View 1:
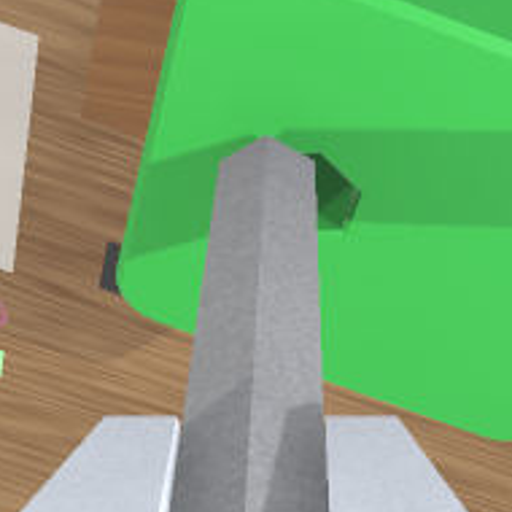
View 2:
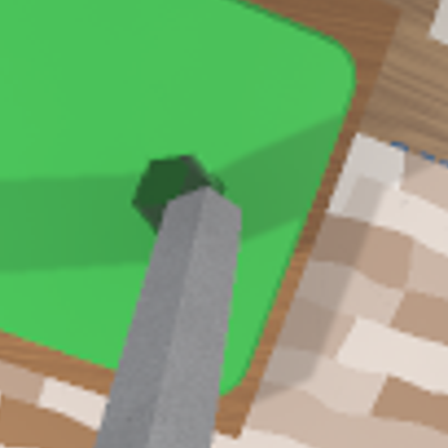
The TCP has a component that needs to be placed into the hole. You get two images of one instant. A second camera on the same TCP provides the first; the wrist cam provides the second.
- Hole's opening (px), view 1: (304, 197)
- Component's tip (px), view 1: (267, 187)
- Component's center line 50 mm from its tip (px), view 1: (259, 334)
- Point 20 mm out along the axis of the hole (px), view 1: (275, 282)
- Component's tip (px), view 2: (203, 225)
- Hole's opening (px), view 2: (179, 195)
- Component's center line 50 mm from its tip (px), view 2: (172, 367)
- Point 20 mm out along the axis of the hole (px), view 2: (193, 207)
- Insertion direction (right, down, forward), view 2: [-0.22, -0.07, 0.97]
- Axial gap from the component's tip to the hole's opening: 0.5 cm
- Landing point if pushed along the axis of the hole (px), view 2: (199, 222)
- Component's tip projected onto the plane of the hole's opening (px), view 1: (274, 168)

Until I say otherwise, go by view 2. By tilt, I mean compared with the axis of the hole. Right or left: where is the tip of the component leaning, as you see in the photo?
right

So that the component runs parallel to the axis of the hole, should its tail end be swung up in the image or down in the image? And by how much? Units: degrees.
Up, 17°

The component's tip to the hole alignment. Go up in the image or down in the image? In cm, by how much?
Up, 0.6 cm

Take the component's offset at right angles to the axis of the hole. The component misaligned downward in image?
Yes

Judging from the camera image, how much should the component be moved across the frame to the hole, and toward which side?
4 mm toward the left

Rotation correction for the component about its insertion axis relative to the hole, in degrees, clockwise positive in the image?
+17

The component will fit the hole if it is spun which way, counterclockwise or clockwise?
clockwise

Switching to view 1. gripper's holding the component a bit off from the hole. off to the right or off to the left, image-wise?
to the left

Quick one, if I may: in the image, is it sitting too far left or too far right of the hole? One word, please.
left
